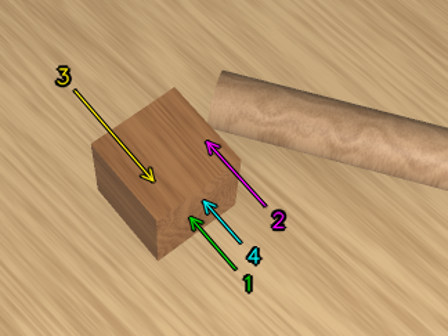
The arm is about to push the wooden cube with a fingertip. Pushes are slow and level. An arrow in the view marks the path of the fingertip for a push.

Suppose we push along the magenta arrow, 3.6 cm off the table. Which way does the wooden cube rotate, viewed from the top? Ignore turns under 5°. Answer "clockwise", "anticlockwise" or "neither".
anticlockwise
